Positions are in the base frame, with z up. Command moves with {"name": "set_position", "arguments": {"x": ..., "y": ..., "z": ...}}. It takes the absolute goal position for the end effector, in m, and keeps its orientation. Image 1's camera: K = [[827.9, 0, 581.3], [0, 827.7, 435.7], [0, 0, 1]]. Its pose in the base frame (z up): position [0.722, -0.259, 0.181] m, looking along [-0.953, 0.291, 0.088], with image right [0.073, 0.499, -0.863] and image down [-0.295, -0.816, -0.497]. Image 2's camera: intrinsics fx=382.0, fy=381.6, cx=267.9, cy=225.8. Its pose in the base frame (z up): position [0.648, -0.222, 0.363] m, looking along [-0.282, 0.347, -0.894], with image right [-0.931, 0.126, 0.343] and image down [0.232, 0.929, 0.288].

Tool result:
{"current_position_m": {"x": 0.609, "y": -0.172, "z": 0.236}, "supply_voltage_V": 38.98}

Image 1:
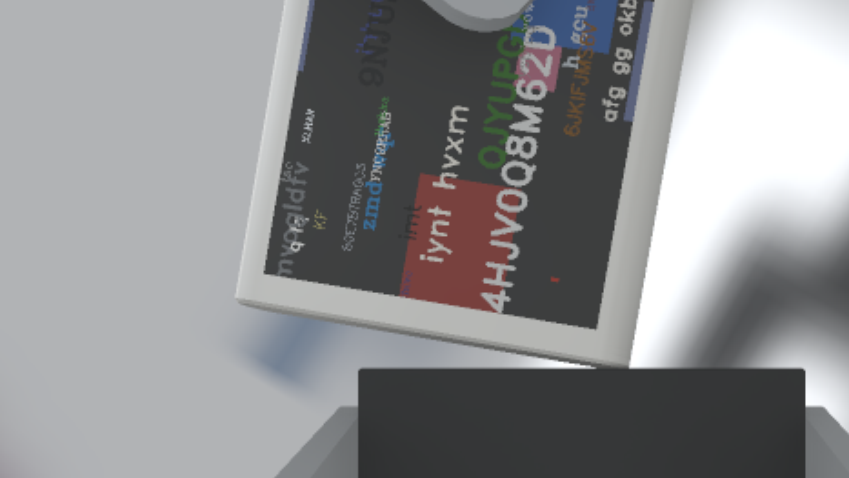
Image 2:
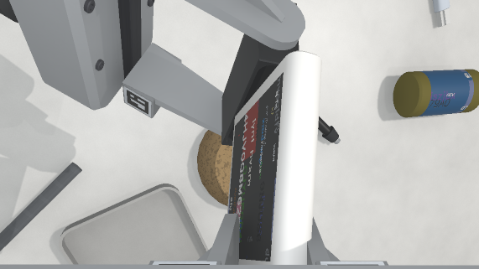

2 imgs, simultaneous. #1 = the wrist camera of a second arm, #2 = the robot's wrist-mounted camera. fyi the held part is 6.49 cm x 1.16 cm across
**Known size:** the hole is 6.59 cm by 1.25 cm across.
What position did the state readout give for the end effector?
{"x": 0.609, "y": -0.172, "z": 0.236}
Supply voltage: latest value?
38.98 V
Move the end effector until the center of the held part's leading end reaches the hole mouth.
{"name": "set_position", "arguments": {"x": 0.609, "y": -0.164, "z": 0.212}}
